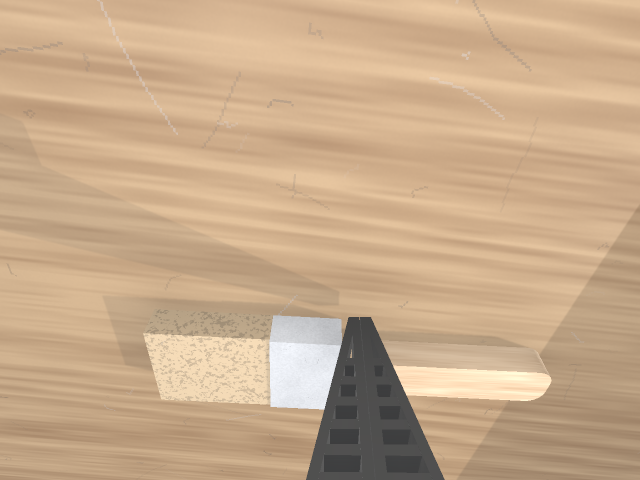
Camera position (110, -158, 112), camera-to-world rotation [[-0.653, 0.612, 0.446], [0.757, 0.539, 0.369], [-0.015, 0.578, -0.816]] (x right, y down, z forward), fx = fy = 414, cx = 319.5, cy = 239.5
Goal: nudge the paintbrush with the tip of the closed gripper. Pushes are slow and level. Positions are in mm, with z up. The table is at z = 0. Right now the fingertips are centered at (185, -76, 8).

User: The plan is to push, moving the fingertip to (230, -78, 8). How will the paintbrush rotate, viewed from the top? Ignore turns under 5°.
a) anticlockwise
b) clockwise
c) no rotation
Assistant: a

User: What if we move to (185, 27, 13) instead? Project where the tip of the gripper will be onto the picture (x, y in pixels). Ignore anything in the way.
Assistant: (530, 442)

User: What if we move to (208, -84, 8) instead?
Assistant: (302, 345)

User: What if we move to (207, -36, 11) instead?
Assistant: (394, 402)

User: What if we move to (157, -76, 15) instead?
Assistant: (422, 294)
